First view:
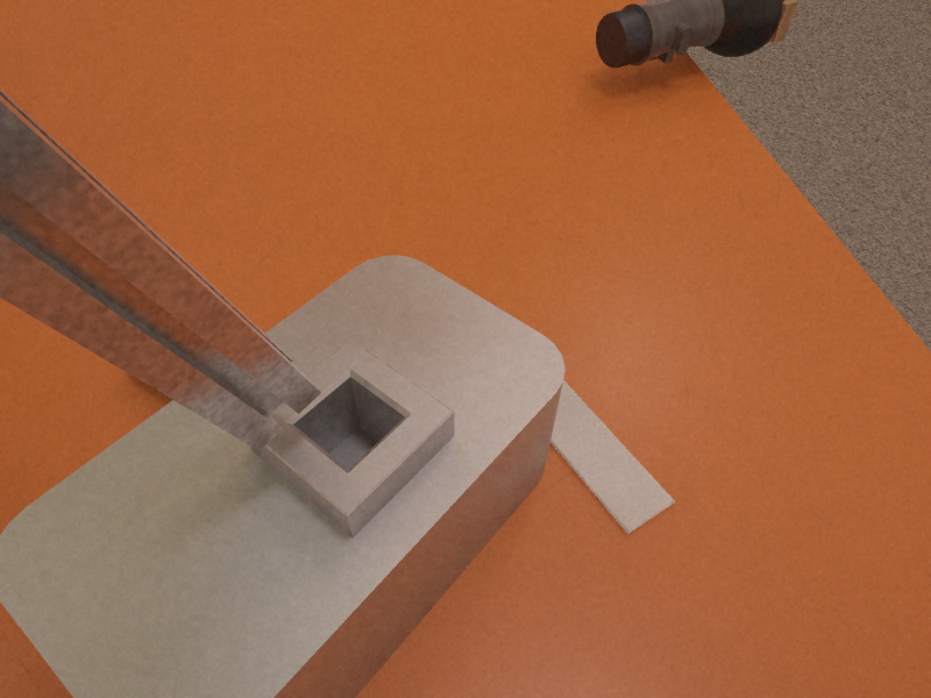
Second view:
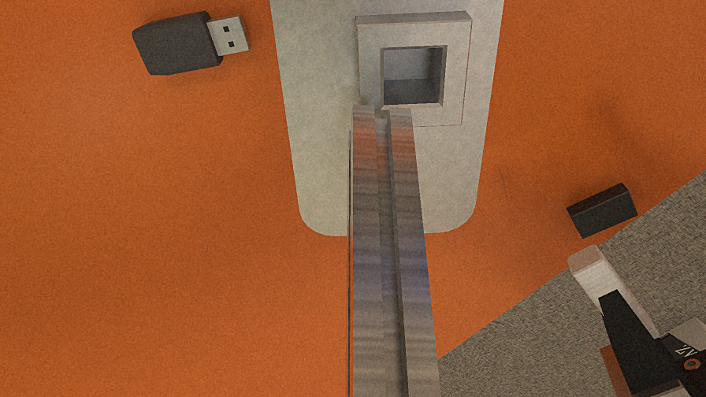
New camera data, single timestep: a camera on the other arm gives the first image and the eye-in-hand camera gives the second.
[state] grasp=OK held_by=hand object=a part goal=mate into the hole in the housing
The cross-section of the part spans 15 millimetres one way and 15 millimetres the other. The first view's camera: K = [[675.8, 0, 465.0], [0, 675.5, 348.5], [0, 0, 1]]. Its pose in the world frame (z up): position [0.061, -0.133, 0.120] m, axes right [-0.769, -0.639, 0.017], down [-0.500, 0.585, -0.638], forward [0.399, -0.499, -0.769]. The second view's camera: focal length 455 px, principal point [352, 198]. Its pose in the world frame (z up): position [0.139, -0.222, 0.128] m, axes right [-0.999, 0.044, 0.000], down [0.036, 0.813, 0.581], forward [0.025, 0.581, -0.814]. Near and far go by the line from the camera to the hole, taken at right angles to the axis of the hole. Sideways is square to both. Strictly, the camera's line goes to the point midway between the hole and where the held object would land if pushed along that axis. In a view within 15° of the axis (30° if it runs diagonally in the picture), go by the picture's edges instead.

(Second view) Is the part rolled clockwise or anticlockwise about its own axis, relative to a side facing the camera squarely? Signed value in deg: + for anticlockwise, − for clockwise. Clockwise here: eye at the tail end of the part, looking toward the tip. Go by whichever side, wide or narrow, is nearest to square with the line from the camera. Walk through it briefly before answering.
Across its tip, its midline runs from [350, 125] to [405, 128]
Square to the camera, that would run from [350, 128] to [405, 125]
So it's rolled about 10° clockwise
Answer: -10

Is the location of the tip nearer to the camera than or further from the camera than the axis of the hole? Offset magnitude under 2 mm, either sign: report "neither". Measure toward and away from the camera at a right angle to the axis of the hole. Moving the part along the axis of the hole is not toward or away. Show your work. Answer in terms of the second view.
The second view: tip at [377, 127], hole at [412, 78]
The first view: tip at [268, 395], hole at [348, 417]
Let g be the gap along the axis, d the offset away from the second view's camera, and s the offset to the right in the second view
s ≈ -11.5 mm
In the second view it looks 9.1 mm out along the axis: 0.37 g + 0.92 d + 0.11 s = 9.1
In the first view it looks 7.3 mm out along the axis: 0.57 g - 0.58 d - 0.58 s = 7.3
Solving: g = 8.9 mm, d = 7.7 mm
Answer: Further

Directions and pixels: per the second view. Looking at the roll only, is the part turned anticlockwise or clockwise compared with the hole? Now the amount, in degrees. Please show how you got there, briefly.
Across its tip, its midline runs from [350, 125] to [405, 128]
Matched to the hole, that would run from [349, 127] to [405, 126]
So it's rolled about 8° clockwise
Answer: 8° clockwise

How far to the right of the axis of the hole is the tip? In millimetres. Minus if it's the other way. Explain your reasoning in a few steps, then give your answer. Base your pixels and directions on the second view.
Tip at [377, 127], hole at [412, 78]
Gap along the axis ≈ 8.7 mm
Pushed straight in, it lands at [376, 113]
Its miss has a component of 41.8 px to the left
Scale that way ≈ 3.63 px/mm
Offset = 41.8 / 3.63 = 11.5 mm
Answer: -11.5

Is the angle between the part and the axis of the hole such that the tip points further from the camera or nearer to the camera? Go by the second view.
Nearer

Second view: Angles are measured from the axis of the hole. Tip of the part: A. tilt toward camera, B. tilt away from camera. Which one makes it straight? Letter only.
B
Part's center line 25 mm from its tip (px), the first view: [191, 337]
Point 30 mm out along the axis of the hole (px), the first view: [327, 314]
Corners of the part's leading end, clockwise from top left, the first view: [216, 398], [276, 343], [321, 392], [259, 451]
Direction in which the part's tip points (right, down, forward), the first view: [0.21, 0.42, 0.89]
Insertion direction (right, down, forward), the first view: [-0.02, 0.64, 0.77]
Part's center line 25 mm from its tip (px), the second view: [381, 203]
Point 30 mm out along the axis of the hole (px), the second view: [427, 129]
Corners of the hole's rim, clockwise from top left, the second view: [383, 51], [443, 48], [439, 104], [384, 106]
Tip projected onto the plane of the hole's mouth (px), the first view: [277, 421]

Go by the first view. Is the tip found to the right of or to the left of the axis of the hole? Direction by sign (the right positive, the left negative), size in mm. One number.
-13.3

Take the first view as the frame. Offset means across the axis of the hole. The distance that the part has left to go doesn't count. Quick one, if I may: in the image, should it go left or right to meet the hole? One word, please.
right
